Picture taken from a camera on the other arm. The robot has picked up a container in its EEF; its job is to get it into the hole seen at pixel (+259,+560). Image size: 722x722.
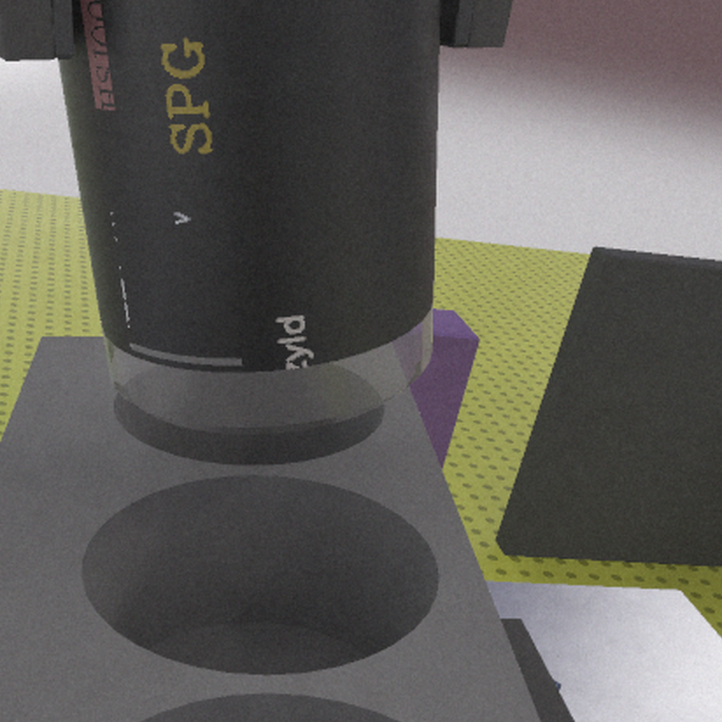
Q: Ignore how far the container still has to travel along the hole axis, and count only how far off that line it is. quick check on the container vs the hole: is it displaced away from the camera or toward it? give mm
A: away from the camera, 23.8 mm
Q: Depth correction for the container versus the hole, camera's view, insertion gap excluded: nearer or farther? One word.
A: nearer
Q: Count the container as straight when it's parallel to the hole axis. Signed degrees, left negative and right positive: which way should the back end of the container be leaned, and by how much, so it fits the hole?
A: +5°
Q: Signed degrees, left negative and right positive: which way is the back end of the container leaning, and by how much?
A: -5°
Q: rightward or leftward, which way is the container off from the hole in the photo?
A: rightward
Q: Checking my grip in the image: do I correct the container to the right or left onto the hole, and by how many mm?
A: Left, 0.6 mm
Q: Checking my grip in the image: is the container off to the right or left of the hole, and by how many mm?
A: Right, 0.6 mm
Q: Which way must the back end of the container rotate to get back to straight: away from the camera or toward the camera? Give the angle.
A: Away from the camera, 2°
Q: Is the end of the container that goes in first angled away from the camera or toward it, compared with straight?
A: away
